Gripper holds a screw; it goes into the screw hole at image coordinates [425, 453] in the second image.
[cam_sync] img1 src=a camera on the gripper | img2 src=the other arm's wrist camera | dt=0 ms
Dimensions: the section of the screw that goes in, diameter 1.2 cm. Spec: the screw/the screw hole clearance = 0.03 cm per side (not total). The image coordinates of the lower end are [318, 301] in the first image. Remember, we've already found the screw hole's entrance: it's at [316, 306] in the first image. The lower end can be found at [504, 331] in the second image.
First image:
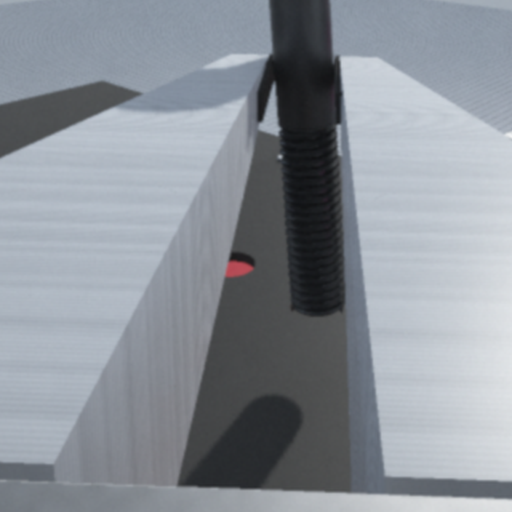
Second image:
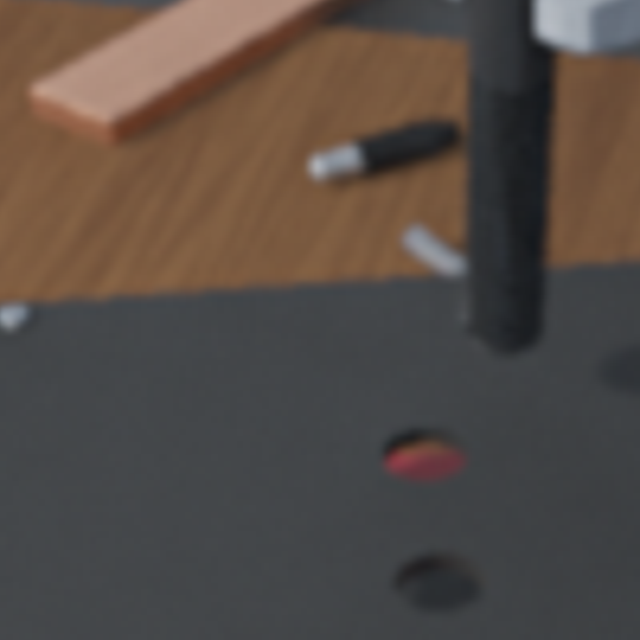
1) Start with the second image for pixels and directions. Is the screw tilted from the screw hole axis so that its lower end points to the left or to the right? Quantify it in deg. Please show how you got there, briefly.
Lower end at [504, 331]
30 mm back along its center line: [510, 138]
If it were straight, that would be at [499, 130]
The difference has a component of 10.9 px to the right
At about 7.53 px/mm, that's 10.9 / 7.53 = 1.4 mm
Its rear end leans asin(1.4 / 30) = 3° that way, so its lower end points to the left
Final answer: 3° left

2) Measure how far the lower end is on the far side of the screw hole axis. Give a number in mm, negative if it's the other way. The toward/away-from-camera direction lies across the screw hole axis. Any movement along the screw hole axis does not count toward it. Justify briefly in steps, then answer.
The second image: lower end at [504, 331], screw hole at [425, 453]
The first image: lower end at [318, 301], screw hole at [316, 306]
Let g be the gap along the axis, d the offset away from the second image's camera, and s the offset to the right in the second image
s ≈ 12.2 mm
In the second image it looks 16.4 mm out along the axis: 0.81 g + 0.59 d - 0.01 s = 16.4
In the first image it looks 1.0 mm out along the axis: 0.84 g - 0.37 d - 0.41 s = 1.0
Solving: g = 12.1 mm, d = 11.3 mm
Final answer: 11.3

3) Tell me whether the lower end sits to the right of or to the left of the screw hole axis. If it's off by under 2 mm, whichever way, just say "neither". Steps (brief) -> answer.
Lower end at [504, 331], screw hole at [425, 453]
Gap along the axis ≈ 12.1 mm
Pushed straight in, it lands at [505, 403]
Its miss has a component of 82.2 px to the right
Scale that way ≈ 6.77 px/mm
Offset = 82.2 / 6.77 = 12.1 mm
Final answer: right

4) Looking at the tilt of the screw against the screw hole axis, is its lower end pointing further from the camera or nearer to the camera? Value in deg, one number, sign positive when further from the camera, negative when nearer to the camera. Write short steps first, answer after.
If it were straight, the screw would be seen about 57° from end-on
It's seen about 54° from end-on
Its rear end leans 57 - 54 = 3° nearer to the camera, so its lower end points further from the camera
Final answer: 3
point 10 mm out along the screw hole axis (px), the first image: [317, 268]
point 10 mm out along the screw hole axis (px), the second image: [421, 394]
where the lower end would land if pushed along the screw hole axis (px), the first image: [317, 351]
